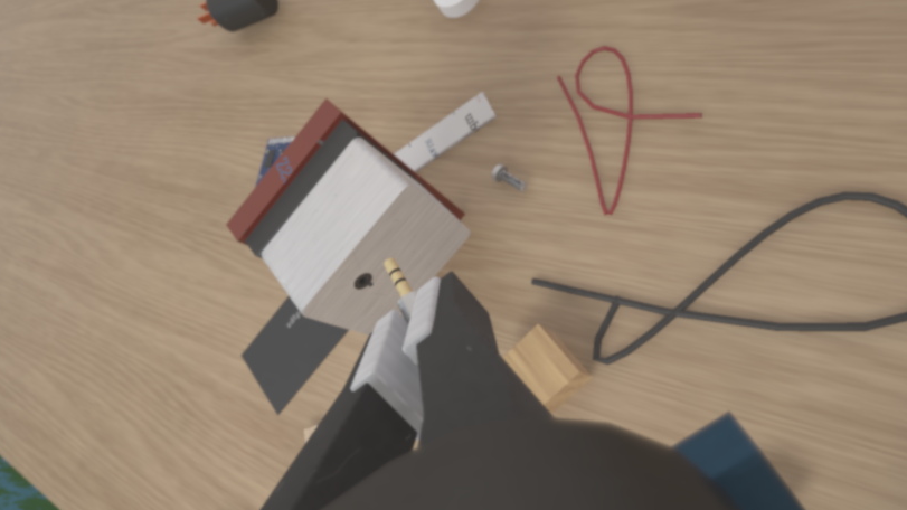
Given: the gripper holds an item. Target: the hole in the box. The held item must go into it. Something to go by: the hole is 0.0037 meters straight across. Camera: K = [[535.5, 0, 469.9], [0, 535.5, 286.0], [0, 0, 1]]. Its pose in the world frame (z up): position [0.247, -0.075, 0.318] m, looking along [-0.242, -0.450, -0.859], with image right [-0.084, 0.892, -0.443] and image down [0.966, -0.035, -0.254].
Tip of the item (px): [388, 260]
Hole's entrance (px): [363, 281]
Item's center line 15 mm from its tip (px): [411, 302]
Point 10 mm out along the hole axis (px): [376, 297]
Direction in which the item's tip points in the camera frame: [-0.48, -0.78, 0.41]
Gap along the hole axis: 32 mm
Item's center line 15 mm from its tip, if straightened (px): [418, 293]
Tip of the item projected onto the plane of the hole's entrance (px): [334, 200]

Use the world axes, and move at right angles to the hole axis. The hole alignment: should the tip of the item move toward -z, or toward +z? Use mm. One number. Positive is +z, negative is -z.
-37

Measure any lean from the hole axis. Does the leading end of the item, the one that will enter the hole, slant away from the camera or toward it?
toward

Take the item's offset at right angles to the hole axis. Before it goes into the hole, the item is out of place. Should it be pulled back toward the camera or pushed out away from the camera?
Pushed out

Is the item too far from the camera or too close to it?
Too close to the camera, by 41 mm.

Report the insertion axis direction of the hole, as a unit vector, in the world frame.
[-0.66, -0.75, 0.00]

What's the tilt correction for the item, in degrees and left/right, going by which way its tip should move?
11° left

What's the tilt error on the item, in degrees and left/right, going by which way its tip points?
11° right

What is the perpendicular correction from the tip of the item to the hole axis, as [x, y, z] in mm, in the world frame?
[15.9, -14.1, -36.8]
